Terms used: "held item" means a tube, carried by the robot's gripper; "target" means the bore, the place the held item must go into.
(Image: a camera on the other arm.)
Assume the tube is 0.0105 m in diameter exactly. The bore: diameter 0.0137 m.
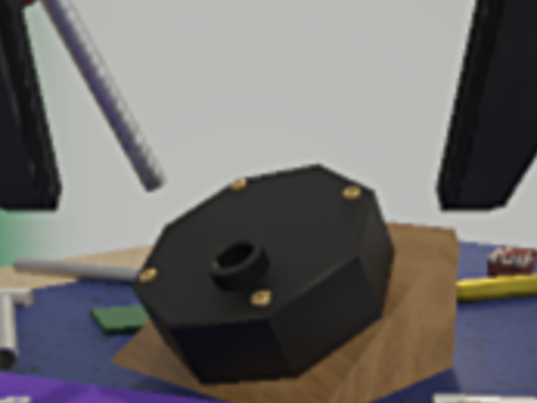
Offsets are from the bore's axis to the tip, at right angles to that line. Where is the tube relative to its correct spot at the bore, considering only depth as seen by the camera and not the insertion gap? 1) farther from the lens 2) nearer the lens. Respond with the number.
1
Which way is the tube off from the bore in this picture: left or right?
left
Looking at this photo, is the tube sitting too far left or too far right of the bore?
It's sitting too far left.
